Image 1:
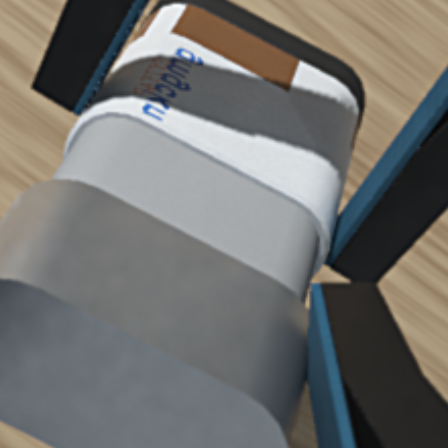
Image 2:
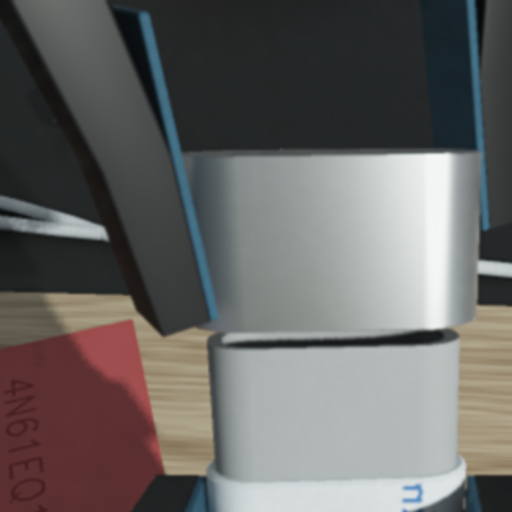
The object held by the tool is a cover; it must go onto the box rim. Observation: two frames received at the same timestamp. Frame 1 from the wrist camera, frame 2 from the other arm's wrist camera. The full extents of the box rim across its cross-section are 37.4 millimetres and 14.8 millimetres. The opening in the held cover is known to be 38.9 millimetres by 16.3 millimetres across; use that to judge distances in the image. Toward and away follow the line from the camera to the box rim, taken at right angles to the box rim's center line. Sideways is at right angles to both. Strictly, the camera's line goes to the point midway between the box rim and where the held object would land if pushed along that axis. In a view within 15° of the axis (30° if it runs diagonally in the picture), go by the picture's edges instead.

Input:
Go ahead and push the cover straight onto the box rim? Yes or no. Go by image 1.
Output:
Yes. It's lined up and straight, so guide it straight on.

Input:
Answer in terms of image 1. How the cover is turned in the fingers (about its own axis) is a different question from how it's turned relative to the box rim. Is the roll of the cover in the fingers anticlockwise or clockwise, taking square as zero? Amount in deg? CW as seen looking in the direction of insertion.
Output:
24° clockwise
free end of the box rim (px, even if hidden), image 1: (162, 277)
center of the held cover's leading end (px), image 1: (156, 290)
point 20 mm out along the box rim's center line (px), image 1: (121, 369)
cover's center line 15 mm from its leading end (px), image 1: (126, 359)
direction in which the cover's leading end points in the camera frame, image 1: [0.22, -0.51, 0.83]
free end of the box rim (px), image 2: (333, 336)
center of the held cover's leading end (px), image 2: (333, 317)
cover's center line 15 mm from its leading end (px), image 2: (330, 213)
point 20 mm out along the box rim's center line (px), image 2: (330, 197)
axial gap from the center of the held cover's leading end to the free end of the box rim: 2.8 mm
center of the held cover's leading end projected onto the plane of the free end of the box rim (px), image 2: (333, 336)
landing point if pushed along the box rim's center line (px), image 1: (161, 278)

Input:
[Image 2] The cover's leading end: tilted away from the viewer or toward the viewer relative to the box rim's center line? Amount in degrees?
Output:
0°
